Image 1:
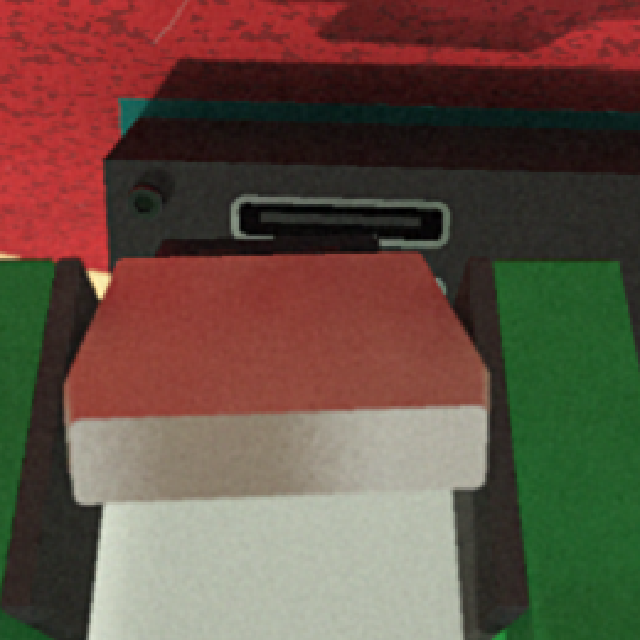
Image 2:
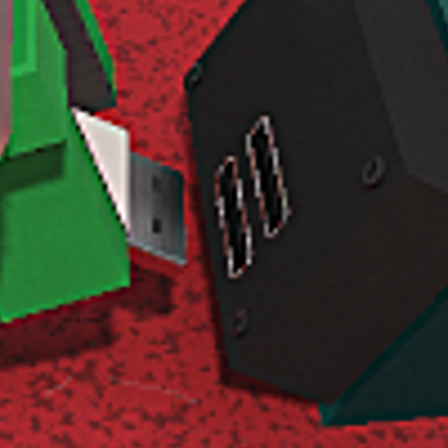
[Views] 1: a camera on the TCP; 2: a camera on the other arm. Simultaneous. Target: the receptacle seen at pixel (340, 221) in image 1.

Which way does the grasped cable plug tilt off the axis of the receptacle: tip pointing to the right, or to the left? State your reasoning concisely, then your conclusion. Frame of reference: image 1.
Tip at [269, 252]
30 mm back along its center line: [275, 354]
If it were straight, that would be at [240, 384]
The difference has a component of 31.4 px to the right
At about 11.12 px/mm, that's 31.4 / 11.12 = 2.8 mm
Its tail end leans asin(2.8 / 30) = 5° that way, so its tip points to the left
So: left
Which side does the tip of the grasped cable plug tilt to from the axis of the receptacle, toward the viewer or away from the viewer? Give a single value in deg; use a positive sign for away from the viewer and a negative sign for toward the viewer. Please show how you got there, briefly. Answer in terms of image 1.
Tip at [269, 252]
30 mm back along its center line: [275, 354]
If it were straight, that would be at [240, 384]
The difference has a component of 32.0 px toward the viewer
At about 9.78 px/mm, that's 32.0 / 9.78 = 3.3 mm
Its tail end leans asin(3.3 / 30) = 6° that way, so its tip points away from the viewer
So: 6
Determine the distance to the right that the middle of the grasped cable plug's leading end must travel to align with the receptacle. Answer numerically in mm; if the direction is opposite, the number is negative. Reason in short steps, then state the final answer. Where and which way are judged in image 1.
Tip at [269, 252], receptacle at [340, 221]
Gap along the axis ≈ 12.2 mm
Pushed straight in, it lands at [277, 216]
Its miss has a component of 63.4 px to the left
Scale that way ≈ 7.57 px/mm
Offset = 63.4 / 7.57 = 8.4 mm
So: 8.4
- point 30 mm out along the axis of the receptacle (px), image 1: [335, 329]
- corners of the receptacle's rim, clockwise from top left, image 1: [238, 201], [444, 208], [442, 241], [238, 235]
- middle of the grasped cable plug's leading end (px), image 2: [179, 224]
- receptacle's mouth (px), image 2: [233, 215]
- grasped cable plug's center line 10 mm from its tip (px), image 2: [127, 203]
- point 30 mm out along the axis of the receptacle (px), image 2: [90, 153]
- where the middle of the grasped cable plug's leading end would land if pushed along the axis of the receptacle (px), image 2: [237, 248]
